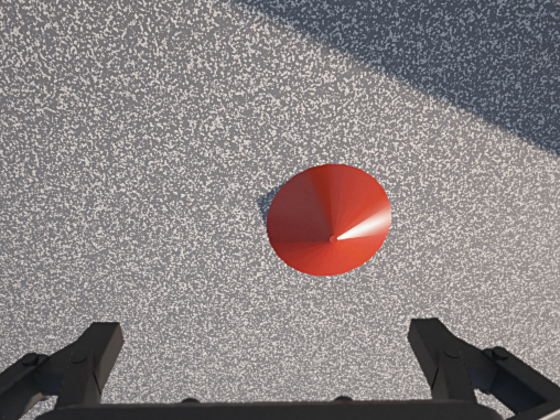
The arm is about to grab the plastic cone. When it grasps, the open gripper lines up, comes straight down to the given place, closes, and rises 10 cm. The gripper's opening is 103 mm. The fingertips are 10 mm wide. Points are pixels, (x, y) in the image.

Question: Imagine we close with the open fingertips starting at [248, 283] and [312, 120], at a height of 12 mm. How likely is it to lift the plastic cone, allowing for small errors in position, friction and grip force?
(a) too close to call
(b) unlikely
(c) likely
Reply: b
